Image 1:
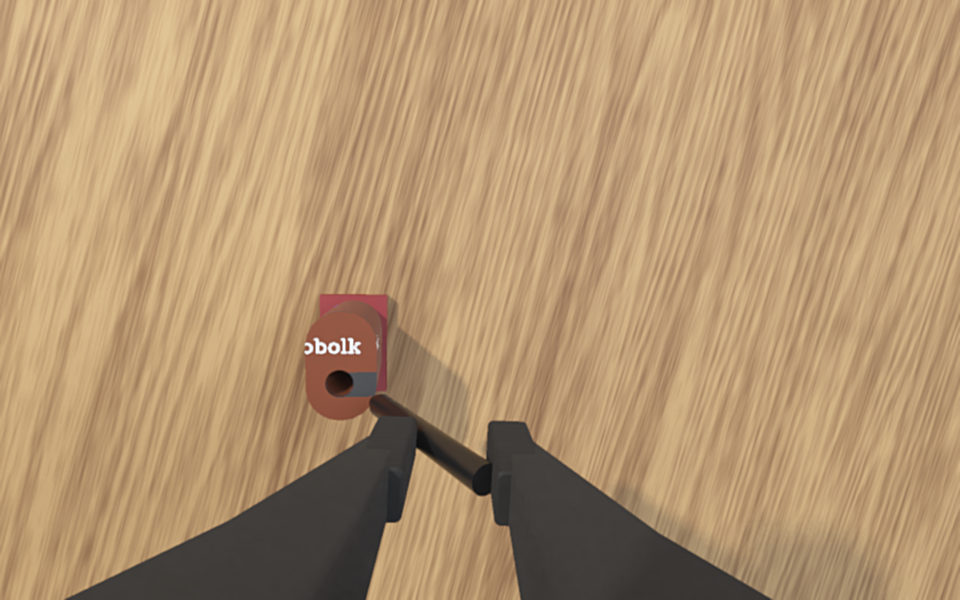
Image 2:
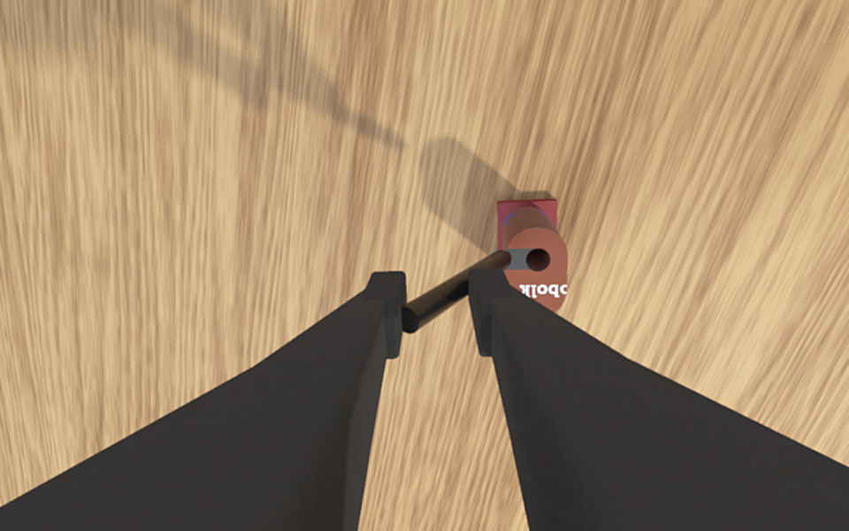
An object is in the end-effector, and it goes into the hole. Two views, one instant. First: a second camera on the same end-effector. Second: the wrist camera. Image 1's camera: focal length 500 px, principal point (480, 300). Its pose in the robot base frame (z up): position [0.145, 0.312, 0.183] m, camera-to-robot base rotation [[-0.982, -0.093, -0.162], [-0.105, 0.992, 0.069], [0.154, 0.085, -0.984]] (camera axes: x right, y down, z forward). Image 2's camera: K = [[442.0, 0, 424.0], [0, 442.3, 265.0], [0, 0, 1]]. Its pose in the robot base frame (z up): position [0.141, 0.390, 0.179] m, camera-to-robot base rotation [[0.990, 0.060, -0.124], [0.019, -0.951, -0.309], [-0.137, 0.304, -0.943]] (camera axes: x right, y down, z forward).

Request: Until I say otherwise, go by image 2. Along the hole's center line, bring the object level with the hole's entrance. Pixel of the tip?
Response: (505, 250)
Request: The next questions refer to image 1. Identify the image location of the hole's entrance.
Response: (339, 383)
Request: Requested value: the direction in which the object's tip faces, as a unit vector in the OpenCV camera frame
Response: [-0.55, -0.10, 0.83]
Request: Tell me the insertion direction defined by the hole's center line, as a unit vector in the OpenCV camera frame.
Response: [-0.15, -0.08, 0.98]
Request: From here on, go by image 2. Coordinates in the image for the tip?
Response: (506, 256)
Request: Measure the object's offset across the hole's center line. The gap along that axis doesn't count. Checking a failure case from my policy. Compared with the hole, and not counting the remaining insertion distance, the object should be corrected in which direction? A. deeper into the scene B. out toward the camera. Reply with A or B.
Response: A
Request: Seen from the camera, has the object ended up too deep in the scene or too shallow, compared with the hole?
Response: Too shallow
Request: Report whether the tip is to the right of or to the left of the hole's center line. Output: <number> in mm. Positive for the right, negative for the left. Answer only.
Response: -9.1
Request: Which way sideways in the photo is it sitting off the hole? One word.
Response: left
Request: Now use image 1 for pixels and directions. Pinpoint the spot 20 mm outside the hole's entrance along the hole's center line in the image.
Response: (329, 404)
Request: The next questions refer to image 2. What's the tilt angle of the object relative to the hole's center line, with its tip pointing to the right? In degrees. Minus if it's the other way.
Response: 23.7
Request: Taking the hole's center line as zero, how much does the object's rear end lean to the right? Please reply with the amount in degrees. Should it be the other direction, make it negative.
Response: -23.7
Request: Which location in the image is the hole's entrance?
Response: (538, 259)
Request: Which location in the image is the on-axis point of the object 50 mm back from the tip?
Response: (414, 315)
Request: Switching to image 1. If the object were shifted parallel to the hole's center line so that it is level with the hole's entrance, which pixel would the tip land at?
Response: (376, 394)
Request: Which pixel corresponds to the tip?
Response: (375, 401)
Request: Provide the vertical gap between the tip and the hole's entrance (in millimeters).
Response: 6.7 mm
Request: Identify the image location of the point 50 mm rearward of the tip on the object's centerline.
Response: (477, 473)
